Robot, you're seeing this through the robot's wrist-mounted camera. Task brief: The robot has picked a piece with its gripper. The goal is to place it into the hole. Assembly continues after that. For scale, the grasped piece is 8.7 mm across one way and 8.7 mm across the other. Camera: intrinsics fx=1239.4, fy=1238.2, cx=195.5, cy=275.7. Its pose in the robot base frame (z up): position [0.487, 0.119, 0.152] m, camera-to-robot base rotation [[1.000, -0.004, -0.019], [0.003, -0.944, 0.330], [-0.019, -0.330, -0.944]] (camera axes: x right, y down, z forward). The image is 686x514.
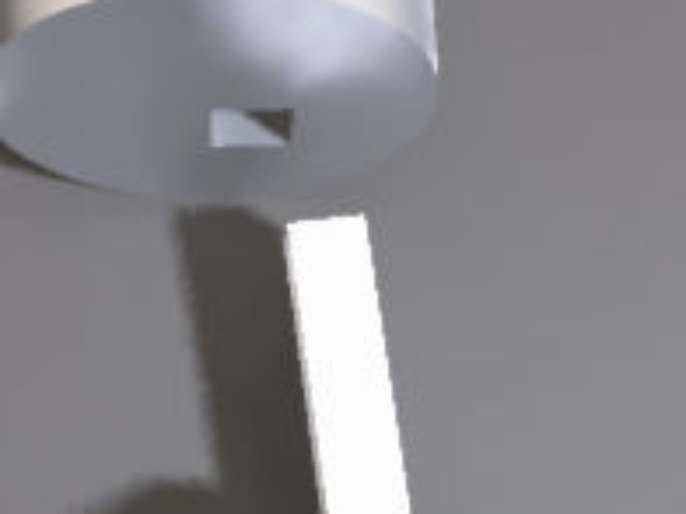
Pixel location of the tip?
(323, 230)

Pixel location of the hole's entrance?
(252, 128)

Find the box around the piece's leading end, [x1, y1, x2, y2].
[284, 215, 363, 244]

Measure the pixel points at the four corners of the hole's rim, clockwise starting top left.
(211, 110), (295, 109), (290, 145), (211, 146)

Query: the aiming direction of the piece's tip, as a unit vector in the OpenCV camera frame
[-0.11, -0.96, 0.25]

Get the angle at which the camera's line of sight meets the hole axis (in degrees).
63.9

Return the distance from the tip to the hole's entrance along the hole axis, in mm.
10.7

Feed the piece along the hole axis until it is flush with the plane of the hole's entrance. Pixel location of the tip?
(319, 148)

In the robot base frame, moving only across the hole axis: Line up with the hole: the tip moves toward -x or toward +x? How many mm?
8.3 mm -x

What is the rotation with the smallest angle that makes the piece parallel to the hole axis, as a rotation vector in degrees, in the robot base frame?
[-5, 0, -6]

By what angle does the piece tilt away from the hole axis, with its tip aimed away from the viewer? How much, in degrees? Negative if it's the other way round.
-5.1

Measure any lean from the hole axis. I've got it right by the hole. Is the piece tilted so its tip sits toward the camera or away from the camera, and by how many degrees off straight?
Tip toward the camera, 5.1°

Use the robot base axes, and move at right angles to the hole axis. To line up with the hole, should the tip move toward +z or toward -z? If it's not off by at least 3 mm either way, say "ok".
+z

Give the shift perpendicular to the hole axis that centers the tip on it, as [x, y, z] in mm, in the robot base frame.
[-8.3, -0.1, 5.7]

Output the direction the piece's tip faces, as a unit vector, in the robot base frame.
[-0.11, 0.99, 0.08]

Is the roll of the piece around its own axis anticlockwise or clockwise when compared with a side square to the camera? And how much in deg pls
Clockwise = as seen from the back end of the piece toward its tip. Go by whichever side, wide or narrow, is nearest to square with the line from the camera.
7.2 deg clockwise

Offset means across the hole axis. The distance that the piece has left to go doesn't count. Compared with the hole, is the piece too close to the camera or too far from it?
Too far

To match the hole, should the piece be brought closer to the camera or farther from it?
Closer

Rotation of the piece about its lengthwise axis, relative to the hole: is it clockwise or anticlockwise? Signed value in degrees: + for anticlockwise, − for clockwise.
0.0

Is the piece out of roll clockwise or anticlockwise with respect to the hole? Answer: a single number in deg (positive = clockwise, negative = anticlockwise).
0.0

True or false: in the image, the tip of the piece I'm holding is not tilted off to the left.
False

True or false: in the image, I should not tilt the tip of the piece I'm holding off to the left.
True
